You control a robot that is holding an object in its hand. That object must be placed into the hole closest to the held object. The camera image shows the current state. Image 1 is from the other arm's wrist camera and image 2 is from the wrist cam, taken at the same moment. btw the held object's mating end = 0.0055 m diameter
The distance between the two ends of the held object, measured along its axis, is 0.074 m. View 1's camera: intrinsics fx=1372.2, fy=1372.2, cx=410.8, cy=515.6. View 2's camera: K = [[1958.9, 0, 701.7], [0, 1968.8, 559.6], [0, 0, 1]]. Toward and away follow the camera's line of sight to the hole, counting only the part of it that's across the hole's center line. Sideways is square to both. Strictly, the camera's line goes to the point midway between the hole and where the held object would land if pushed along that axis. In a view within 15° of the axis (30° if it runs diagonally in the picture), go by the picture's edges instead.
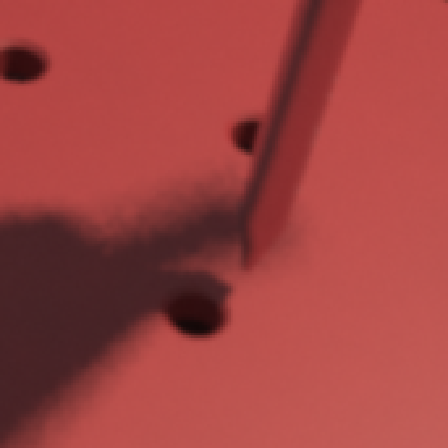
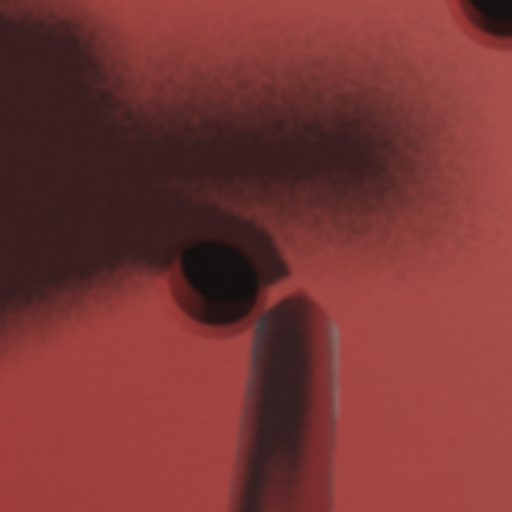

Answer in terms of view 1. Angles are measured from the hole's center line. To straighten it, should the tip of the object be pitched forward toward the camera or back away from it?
The tip should be pitched back away from the camera.

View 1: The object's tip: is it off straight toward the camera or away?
Toward, by 3°.

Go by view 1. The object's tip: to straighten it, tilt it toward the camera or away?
Away, by 3°.

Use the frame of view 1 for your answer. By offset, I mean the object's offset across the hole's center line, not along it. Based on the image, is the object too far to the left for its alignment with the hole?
No

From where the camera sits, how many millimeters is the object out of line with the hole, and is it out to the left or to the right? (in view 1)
4 mm, to the right

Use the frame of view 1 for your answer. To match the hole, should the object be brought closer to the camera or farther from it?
Closer

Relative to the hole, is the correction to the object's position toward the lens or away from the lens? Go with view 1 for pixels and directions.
Toward the lens

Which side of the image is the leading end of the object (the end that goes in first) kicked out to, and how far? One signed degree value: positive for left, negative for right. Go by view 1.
4°

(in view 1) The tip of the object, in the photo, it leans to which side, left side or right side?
left
